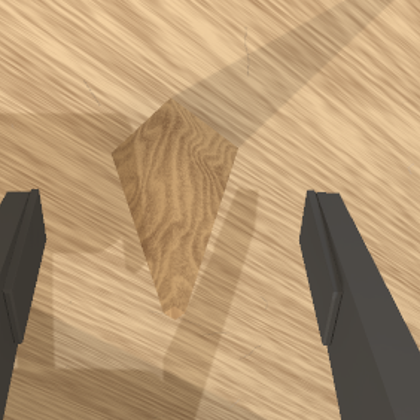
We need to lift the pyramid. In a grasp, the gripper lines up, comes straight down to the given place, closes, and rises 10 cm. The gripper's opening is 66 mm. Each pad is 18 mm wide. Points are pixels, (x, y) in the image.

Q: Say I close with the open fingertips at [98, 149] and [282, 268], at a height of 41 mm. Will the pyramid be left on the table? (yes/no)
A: no
